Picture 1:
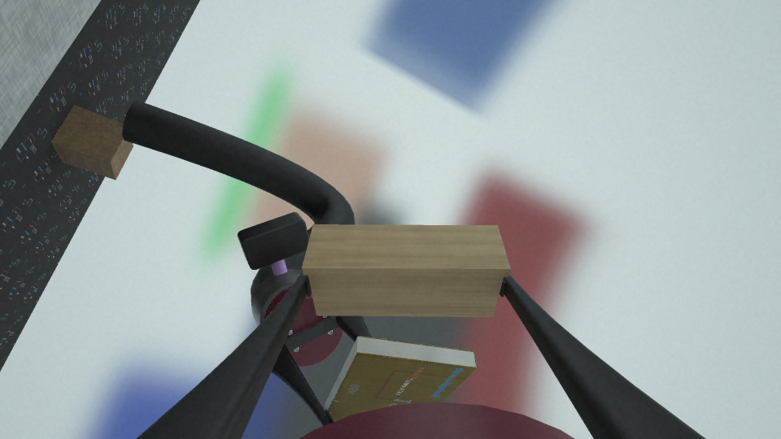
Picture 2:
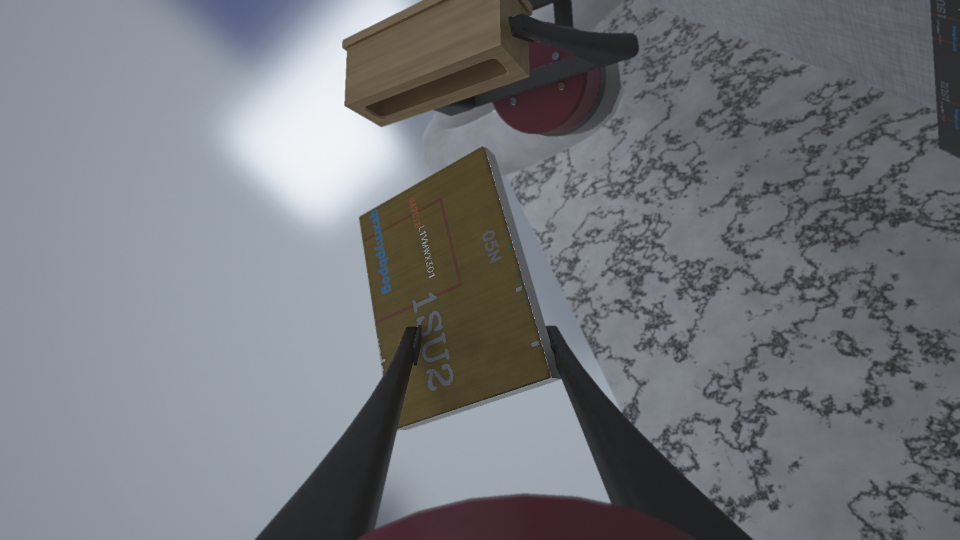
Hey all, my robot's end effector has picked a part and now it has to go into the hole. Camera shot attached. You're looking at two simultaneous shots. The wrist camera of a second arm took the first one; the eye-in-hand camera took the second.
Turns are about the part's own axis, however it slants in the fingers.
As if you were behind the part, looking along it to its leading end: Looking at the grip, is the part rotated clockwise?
no
